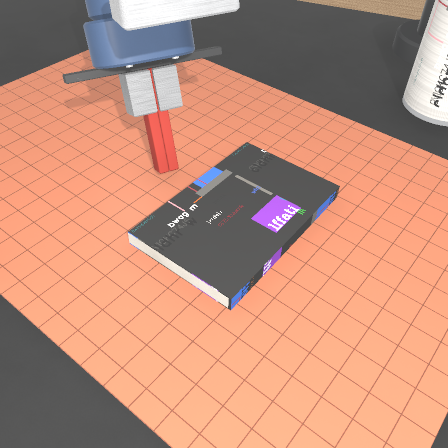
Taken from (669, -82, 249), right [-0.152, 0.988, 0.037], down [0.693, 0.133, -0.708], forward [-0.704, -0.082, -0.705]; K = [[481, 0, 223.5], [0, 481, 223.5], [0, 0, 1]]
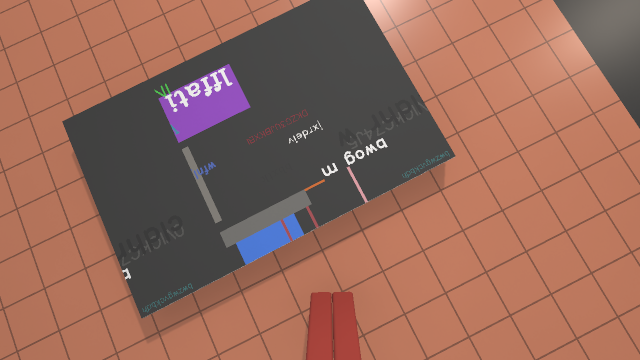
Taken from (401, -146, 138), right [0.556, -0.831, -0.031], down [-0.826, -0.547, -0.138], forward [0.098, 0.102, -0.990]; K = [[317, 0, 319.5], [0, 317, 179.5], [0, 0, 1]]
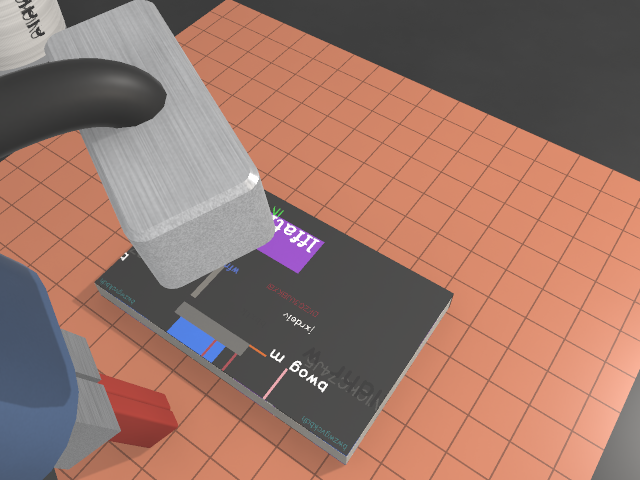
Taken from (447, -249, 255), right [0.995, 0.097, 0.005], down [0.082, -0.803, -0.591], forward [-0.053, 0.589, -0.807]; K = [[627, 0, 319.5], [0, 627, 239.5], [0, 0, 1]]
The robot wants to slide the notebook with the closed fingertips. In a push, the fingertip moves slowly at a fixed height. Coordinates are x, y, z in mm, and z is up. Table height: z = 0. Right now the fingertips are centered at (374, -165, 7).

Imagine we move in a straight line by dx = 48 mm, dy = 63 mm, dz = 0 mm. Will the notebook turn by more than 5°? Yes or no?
Yes
